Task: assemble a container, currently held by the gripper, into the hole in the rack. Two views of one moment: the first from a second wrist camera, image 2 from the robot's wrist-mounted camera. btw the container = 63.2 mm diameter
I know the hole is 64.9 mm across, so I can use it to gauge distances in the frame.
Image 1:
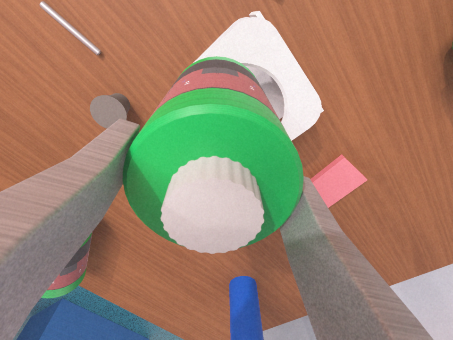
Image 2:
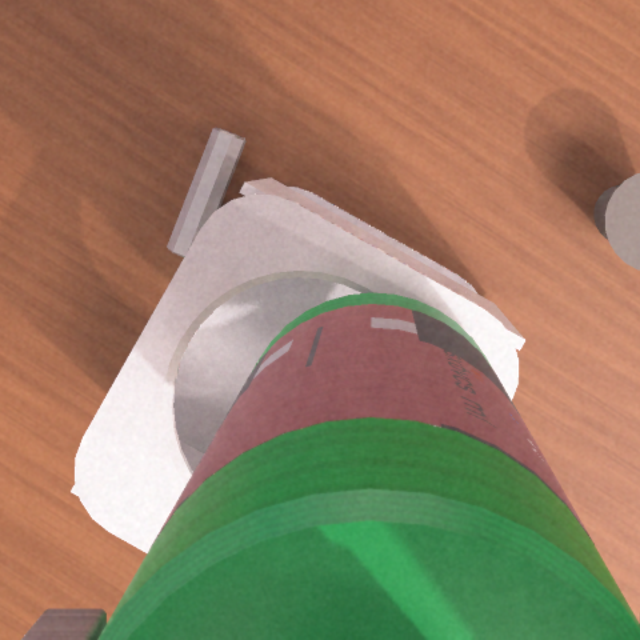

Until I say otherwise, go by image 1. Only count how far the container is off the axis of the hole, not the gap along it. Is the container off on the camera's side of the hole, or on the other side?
the camera's side

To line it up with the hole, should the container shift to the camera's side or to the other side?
the other side

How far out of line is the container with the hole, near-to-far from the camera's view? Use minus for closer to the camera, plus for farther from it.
-9.1 mm

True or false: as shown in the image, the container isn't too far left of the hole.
False
